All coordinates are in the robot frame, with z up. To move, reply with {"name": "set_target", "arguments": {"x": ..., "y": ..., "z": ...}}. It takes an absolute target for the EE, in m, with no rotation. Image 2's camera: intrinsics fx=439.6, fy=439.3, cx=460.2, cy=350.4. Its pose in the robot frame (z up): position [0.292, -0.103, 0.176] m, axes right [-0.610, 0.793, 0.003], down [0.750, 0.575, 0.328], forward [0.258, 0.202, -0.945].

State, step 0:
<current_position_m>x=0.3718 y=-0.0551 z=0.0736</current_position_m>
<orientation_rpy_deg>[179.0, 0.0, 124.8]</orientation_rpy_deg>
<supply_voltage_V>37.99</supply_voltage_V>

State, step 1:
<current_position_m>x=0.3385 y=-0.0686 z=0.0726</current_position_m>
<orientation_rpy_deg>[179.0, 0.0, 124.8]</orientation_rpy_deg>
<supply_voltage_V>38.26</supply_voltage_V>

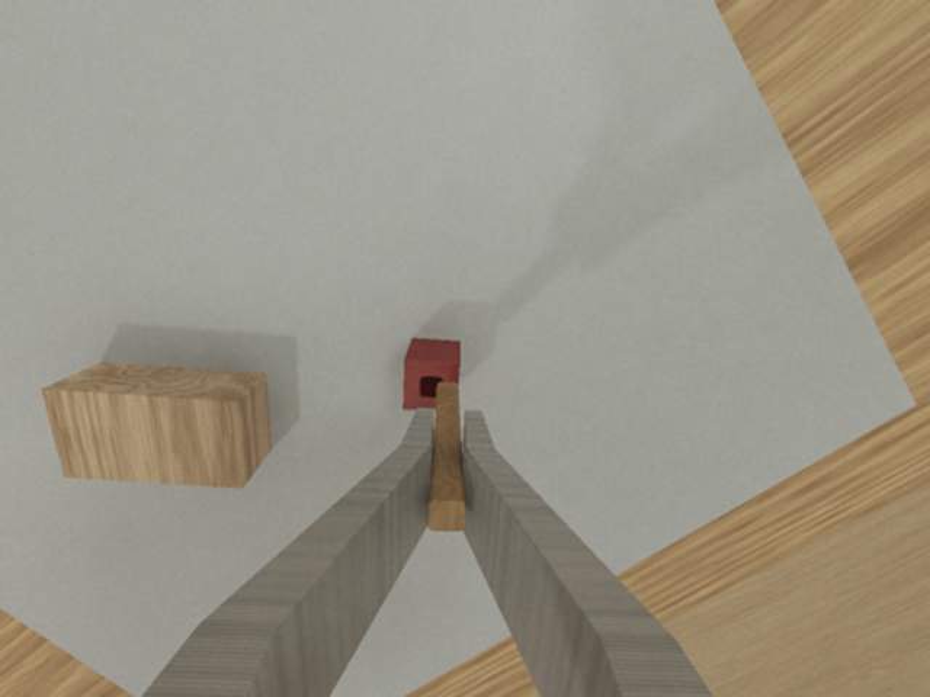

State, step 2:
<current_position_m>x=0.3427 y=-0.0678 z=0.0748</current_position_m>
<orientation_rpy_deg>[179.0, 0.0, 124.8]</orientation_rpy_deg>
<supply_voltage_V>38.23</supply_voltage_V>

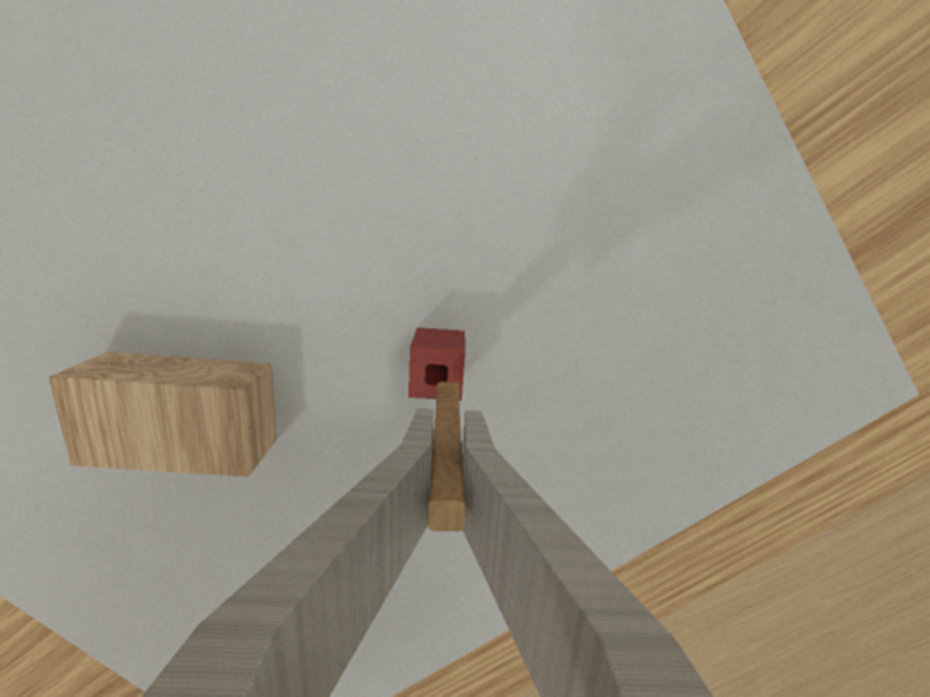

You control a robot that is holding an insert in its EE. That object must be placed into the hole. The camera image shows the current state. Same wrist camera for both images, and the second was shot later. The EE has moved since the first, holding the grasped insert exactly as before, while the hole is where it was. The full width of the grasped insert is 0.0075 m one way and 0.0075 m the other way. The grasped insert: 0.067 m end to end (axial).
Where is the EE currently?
x=0.3427 y=-0.0678 z=0.0748
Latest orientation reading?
[179.0, 0.0, 124.8]
